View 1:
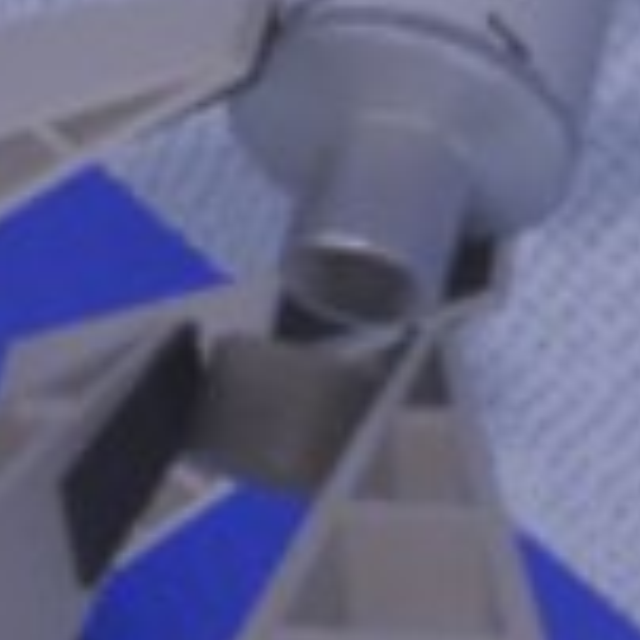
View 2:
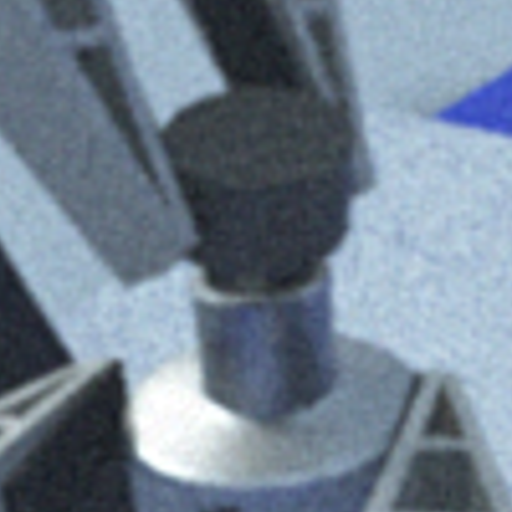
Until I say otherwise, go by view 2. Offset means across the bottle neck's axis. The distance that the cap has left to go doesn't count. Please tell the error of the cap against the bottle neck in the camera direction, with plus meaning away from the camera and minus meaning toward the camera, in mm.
-5.4 mm
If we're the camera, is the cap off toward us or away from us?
toward us
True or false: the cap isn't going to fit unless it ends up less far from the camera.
False
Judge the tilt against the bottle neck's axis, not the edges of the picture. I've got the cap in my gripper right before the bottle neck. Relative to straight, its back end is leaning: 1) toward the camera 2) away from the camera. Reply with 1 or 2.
1
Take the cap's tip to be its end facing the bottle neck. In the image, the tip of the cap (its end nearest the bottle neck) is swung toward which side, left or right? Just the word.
left
